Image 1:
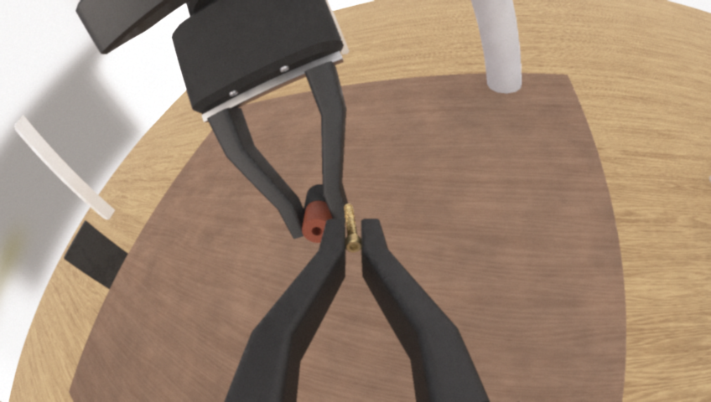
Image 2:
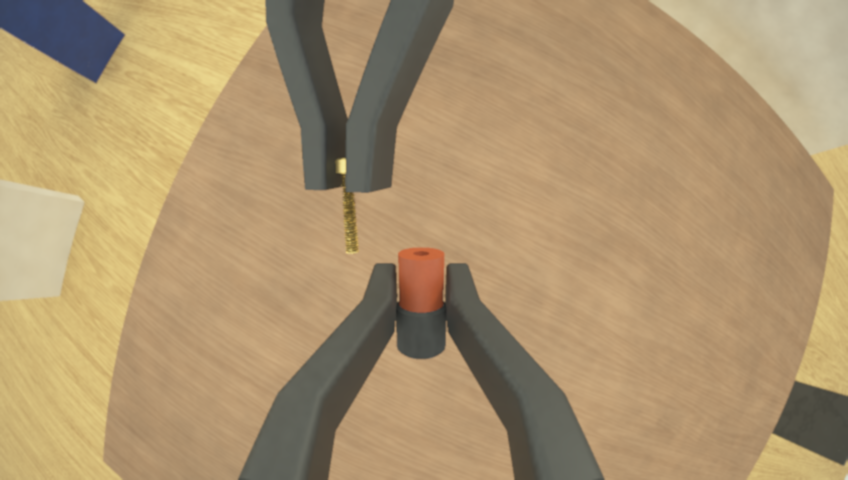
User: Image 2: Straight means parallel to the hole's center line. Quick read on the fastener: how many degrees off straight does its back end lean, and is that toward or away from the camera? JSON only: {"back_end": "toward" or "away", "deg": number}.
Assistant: {"back_end": "away", "deg": 3}

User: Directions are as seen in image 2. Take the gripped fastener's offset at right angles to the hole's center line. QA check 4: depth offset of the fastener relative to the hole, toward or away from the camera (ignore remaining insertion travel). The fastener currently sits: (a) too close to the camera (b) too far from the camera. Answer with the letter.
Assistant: a

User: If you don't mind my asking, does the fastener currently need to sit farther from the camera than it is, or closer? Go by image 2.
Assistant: farther

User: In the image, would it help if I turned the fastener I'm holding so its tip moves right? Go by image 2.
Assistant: No

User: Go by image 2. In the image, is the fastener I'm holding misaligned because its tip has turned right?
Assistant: Yes

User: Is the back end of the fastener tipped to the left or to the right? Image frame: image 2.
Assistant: left

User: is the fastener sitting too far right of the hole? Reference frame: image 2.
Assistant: no

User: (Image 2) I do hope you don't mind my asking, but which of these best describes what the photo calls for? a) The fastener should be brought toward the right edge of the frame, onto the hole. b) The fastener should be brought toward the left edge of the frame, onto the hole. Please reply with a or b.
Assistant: a

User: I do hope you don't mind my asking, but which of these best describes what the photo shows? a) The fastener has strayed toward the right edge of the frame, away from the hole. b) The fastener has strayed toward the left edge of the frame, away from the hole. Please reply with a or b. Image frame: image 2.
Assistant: b
